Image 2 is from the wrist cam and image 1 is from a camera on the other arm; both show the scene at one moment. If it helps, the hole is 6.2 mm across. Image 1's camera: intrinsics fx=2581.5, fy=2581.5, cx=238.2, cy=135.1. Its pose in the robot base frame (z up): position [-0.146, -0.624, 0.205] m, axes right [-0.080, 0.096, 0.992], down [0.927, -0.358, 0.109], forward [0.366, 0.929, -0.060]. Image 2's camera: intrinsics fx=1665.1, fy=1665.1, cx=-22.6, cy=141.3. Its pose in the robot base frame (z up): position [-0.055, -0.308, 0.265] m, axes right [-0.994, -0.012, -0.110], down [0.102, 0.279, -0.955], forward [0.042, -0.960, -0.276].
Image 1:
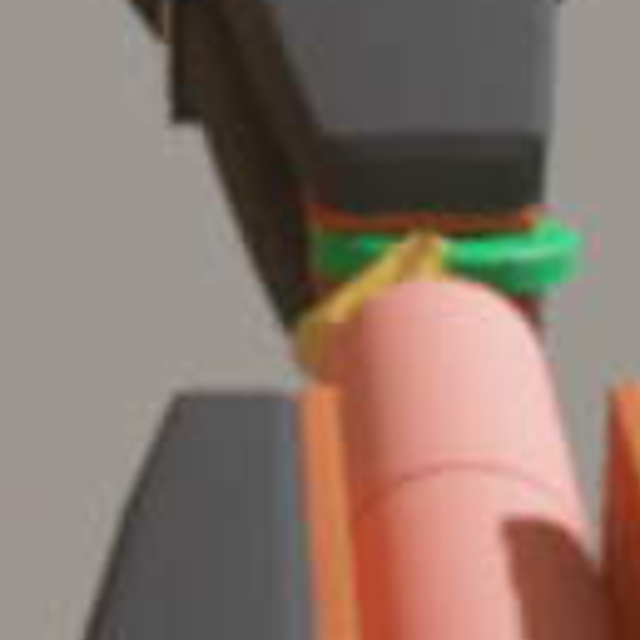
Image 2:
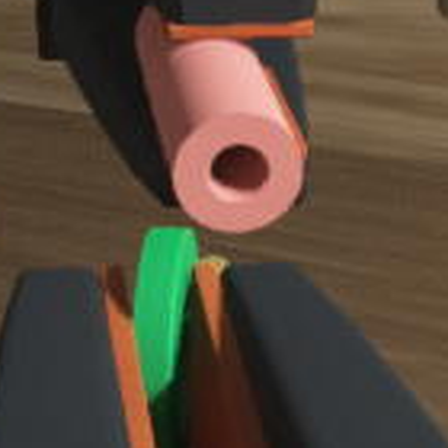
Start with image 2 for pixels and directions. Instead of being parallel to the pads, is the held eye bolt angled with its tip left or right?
right

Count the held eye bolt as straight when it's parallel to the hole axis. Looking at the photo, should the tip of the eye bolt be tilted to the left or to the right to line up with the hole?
To the left.

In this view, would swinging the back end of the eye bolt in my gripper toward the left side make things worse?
Yes

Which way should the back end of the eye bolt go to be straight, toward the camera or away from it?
Away from the camera, by 20°.

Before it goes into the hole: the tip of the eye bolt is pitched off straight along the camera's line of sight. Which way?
Away from the lens

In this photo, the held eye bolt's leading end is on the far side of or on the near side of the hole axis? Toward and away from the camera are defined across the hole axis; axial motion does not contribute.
far side

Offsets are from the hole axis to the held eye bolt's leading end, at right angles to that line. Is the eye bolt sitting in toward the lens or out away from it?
out
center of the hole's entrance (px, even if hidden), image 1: (429, 382)
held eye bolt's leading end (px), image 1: (324, 350)
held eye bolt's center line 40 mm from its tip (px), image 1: (447, 244)
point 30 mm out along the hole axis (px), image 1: (397, 193)
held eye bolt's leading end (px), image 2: (212, 279)
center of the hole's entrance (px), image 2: (238, 173)
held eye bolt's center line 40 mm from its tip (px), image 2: (165, 364)
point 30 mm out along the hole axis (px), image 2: (285, 302)
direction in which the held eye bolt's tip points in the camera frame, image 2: [0.23, -0.09, 0.97]
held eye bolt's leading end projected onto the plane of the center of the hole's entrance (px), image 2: (196, 224)
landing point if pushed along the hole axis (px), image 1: (332, 445)

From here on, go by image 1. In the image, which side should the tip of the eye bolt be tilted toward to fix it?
Right

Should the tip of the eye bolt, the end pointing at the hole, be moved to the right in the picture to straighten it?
Yes
